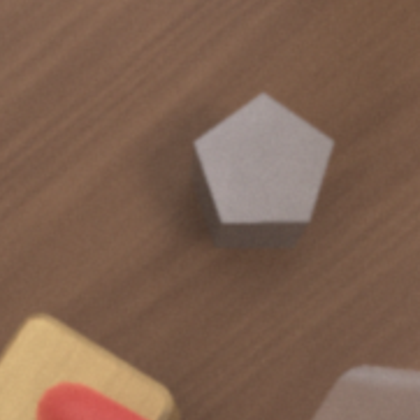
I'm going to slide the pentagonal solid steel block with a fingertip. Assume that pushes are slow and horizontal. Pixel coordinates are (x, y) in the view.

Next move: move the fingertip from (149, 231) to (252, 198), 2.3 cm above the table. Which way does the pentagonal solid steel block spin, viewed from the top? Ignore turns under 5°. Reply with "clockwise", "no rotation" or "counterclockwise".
counterclockwise
